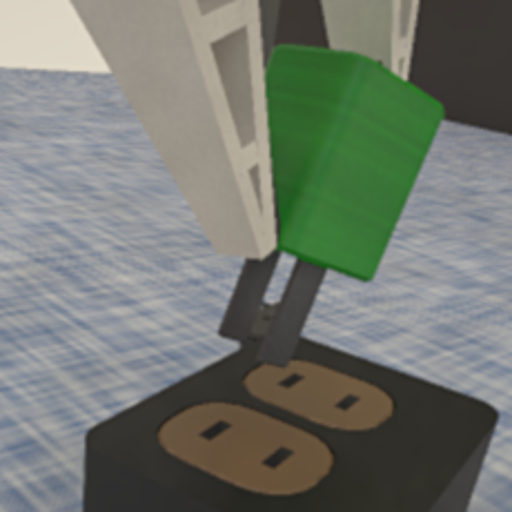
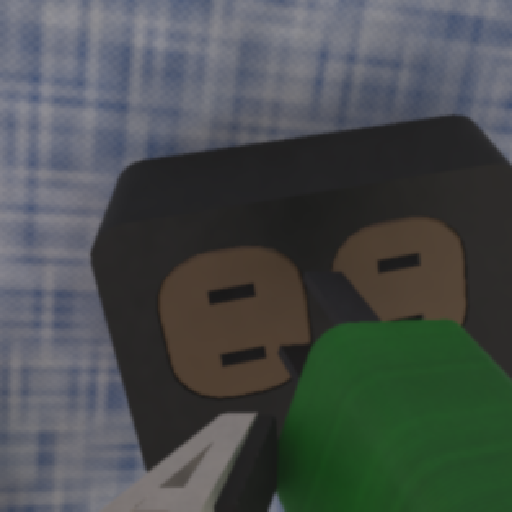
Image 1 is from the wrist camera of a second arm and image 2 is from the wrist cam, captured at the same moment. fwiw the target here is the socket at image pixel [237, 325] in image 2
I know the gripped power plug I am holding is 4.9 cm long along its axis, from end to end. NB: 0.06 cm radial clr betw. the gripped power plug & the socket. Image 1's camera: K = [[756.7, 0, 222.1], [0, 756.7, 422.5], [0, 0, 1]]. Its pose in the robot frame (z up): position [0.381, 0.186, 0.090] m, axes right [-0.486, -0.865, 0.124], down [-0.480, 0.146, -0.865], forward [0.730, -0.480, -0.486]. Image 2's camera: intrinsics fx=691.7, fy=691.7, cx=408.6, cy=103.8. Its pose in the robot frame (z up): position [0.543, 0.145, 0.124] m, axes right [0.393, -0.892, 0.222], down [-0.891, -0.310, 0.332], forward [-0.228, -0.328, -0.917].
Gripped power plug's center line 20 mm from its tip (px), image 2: [371, 402]
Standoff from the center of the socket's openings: 10.8 mm

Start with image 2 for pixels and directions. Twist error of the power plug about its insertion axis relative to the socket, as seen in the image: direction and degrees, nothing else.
clockwise 25°

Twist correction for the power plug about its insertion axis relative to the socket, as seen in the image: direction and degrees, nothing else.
counterclockwise 25°

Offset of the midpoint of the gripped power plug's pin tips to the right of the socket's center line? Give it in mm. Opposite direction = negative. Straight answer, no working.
+11.2

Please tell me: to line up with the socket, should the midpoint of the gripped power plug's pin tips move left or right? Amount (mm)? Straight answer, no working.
11.2 mm left
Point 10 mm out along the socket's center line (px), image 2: [237, 366]
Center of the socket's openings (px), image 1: [246, 443]
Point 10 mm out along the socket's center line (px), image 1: [254, 391]
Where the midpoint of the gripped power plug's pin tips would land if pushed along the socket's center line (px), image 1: [242, 404]
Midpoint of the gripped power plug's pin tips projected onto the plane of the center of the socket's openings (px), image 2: [303, 271]

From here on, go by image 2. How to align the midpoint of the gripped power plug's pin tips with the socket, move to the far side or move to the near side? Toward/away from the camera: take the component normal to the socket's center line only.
Far side
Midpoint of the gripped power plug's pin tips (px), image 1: [250, 351]
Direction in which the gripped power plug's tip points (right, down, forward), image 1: [-0.36, 0.90, 0.26]
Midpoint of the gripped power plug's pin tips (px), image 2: [308, 310]

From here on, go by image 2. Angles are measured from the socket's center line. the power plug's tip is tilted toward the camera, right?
yes

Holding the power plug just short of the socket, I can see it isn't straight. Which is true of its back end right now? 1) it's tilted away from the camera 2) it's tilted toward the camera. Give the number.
1
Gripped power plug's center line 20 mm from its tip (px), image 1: [292, 245]

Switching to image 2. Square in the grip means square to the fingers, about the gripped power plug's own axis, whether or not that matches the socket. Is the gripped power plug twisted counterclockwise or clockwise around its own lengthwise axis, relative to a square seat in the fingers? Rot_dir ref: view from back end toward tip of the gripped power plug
Clockwise

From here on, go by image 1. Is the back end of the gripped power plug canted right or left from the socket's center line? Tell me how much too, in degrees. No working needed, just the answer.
13° right
